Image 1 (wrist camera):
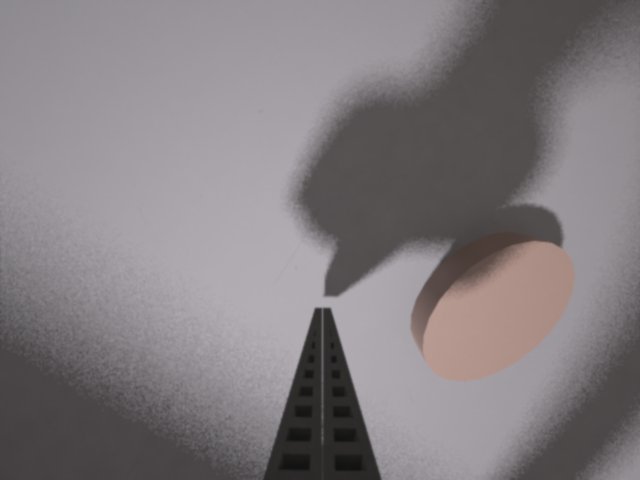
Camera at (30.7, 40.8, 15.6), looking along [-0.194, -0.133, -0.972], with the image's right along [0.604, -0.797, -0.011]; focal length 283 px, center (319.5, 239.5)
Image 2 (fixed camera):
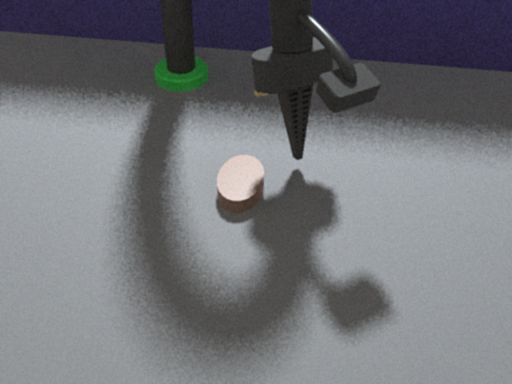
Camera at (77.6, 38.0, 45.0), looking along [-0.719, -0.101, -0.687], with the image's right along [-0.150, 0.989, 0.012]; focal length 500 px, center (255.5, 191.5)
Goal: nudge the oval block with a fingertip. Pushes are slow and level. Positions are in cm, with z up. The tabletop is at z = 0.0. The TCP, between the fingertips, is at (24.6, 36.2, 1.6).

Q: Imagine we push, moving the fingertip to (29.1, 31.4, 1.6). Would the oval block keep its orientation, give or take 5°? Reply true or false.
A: true

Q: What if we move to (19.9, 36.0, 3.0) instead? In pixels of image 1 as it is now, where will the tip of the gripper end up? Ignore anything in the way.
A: (271, 395)
